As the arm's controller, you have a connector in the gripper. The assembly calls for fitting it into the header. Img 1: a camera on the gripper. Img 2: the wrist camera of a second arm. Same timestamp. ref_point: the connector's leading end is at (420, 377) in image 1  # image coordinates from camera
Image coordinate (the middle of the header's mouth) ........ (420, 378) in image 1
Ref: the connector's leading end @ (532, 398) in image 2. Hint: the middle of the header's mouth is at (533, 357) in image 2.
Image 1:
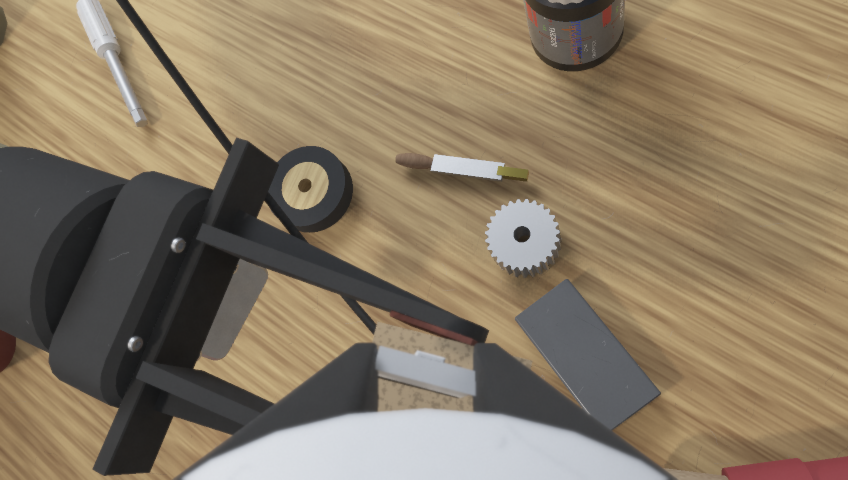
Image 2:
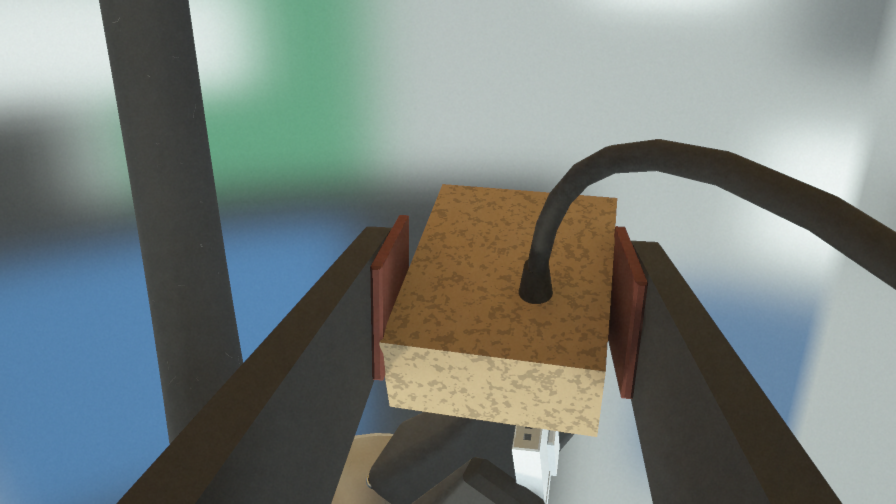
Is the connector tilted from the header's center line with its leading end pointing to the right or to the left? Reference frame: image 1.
left

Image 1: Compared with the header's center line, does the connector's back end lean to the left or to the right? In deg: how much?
right, 3°

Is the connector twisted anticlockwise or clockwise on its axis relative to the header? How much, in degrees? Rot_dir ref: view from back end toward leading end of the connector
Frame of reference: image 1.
clockwise, 1°

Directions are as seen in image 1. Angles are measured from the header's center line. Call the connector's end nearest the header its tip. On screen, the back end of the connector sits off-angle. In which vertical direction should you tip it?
Down

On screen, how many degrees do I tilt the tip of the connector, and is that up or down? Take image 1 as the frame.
4°, up

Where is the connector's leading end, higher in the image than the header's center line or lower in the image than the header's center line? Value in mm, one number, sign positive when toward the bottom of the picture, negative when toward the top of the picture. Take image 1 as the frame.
0

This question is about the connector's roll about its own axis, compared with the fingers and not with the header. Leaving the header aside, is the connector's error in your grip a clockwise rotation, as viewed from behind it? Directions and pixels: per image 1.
Yes

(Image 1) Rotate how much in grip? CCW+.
+14°

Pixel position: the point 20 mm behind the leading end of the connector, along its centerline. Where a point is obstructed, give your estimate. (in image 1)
(426, 371)

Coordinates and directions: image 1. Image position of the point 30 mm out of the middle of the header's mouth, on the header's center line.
(422, 378)

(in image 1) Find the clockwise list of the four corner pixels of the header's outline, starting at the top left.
(381, 357), (463, 378), (459, 398), (376, 377)

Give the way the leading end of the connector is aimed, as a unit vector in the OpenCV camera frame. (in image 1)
[-0.08, 0.26, 0.96]

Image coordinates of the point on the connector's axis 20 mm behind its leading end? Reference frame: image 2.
(538, 457)

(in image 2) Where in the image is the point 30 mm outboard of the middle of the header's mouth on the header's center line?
(530, 454)

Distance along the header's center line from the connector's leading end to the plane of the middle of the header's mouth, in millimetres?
11 mm

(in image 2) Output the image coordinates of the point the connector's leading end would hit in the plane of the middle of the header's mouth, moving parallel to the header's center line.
(534, 358)

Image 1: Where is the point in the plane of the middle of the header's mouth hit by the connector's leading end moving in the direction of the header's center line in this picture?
(419, 377)

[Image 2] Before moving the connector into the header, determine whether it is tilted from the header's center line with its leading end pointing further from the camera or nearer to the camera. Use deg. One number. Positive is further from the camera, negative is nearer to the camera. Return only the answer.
-2

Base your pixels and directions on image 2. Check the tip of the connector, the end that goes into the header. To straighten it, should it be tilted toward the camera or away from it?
Away from it
